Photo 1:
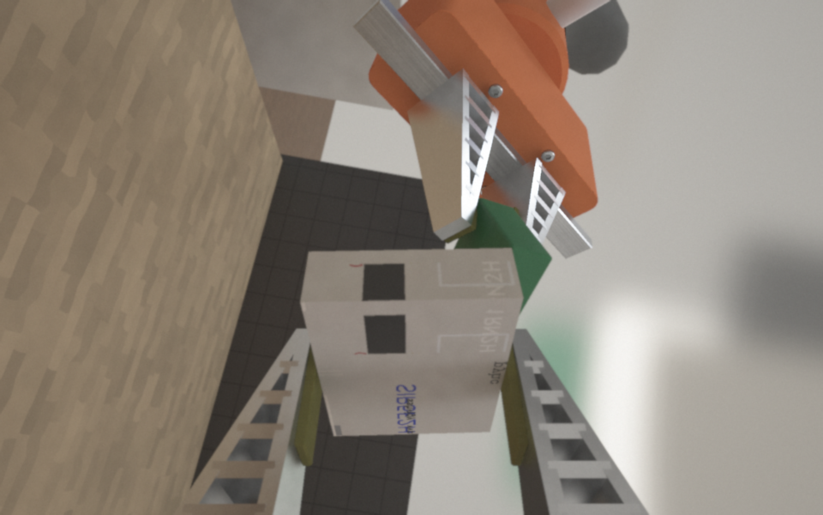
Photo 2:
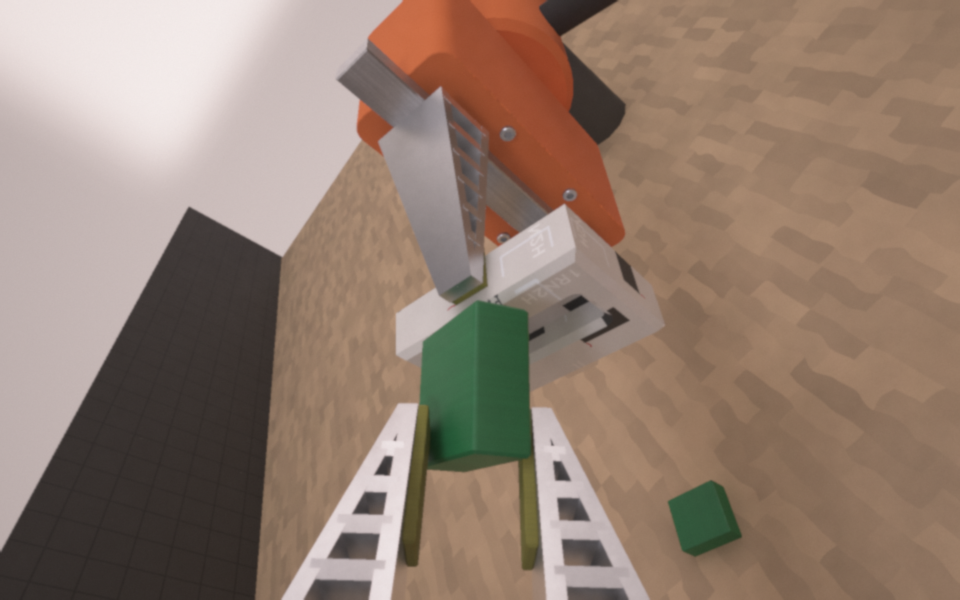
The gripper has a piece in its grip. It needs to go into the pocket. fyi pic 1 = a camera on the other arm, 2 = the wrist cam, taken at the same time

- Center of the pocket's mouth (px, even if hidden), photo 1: (417, 312)
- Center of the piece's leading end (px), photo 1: (507, 299)
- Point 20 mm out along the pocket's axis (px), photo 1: (414, 256)
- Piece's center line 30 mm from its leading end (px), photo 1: (476, 245)
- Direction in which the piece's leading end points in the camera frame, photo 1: [0.17, 0.51, -0.84]
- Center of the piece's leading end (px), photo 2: (471, 325)
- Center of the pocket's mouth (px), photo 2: (542, 336)
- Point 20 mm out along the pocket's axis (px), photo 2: (554, 404)
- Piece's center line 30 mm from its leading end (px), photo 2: (469, 459)
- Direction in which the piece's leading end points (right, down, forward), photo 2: [0.01, -0.92, 0.38]
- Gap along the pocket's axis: 6.7 mm
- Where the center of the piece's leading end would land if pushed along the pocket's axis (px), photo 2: (469, 302)
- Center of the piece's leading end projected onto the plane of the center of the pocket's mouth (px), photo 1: (511, 319)
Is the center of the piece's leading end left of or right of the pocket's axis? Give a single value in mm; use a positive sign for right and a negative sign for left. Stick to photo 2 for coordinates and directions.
-16.8
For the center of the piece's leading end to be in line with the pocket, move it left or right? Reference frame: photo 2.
Right
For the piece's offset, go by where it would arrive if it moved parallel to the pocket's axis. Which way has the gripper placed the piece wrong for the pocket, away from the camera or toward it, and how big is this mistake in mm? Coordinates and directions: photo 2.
Toward the camera, 18.2 mm.
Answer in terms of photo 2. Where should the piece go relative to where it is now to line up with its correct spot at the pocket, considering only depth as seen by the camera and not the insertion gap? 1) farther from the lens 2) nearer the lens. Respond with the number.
1
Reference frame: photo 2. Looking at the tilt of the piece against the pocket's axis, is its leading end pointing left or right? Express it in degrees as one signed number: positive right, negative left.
7
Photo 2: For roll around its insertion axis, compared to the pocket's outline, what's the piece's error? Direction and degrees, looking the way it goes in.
Counterclockwise 23°
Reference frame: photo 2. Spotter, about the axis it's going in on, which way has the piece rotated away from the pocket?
Counterclockwise
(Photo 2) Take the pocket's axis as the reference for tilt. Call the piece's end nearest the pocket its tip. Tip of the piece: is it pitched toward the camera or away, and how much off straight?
Toward, 15°
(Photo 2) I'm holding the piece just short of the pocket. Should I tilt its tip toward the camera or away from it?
Away from the camera.
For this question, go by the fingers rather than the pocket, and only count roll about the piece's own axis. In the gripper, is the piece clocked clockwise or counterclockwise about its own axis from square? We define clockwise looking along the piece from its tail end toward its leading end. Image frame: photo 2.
Clockwise
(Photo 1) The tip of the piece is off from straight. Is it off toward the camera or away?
toward
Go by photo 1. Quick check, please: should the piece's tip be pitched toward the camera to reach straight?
No
